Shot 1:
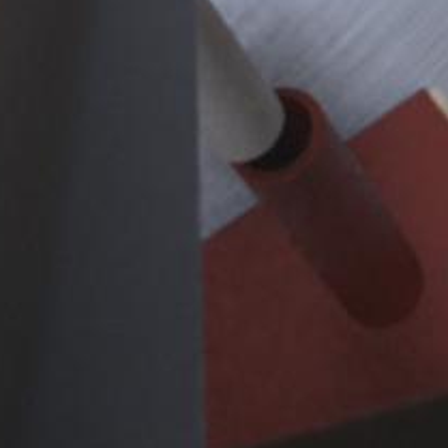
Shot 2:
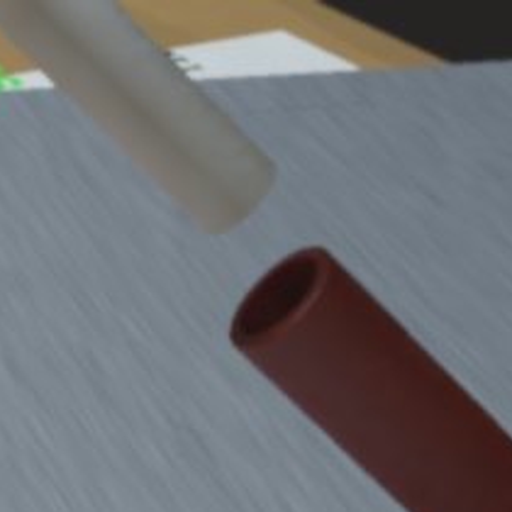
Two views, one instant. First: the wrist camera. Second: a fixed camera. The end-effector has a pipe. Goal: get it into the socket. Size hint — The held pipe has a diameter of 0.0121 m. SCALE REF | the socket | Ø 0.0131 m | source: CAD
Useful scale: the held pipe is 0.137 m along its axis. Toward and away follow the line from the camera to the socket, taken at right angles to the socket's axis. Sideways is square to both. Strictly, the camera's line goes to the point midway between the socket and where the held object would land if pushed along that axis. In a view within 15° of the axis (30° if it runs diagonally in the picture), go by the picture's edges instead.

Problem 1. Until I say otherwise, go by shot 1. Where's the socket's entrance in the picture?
[274, 133]
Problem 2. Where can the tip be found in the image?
[245, 124]
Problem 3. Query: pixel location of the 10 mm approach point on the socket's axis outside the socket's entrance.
[252, 102]
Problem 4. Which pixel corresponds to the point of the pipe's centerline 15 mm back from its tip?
[207, 72]
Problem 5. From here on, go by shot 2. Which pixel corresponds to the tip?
[239, 198]
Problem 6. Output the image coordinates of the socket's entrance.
[277, 295]
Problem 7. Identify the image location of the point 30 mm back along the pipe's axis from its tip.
[69, 27]
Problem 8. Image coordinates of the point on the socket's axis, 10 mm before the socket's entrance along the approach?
[225, 244]
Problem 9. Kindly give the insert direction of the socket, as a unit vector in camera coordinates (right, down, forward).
[0.63, 0.59, 0.51]
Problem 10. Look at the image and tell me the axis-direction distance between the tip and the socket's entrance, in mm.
14 mm
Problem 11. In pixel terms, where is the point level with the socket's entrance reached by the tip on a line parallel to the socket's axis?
[314, 273]
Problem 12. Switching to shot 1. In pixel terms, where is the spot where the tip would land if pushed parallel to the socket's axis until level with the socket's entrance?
[277, 167]
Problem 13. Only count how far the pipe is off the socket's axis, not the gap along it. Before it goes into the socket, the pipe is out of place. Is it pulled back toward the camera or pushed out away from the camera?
Pulled back
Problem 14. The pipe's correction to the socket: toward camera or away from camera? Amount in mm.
Away from camera, 6 mm.
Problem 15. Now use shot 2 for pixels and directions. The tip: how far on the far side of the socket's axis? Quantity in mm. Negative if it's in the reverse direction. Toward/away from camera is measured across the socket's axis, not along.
-3
